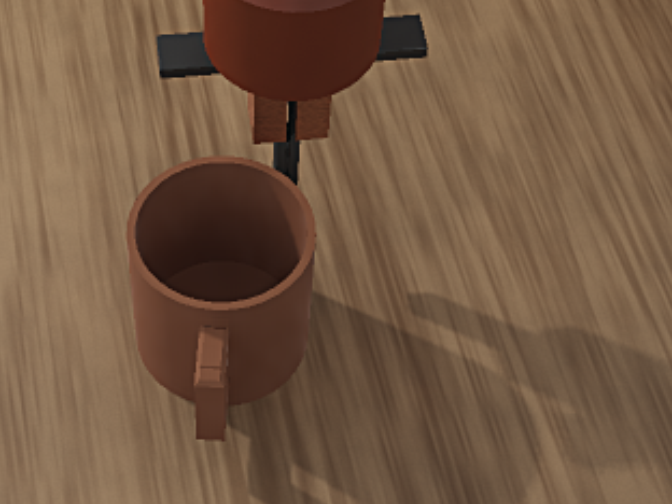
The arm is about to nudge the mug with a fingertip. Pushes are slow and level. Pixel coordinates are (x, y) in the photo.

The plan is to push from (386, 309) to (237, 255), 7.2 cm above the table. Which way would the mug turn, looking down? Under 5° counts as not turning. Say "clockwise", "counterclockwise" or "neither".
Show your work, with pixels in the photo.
In the photo, it goes mostly left.
The center of mass is at (220, 302). Projected to the push's height, it's at (220, 250).
The push's line passes through the center of mass.
Pushing left, through the center of mass, slides it with almost no turn.
Answer: neither
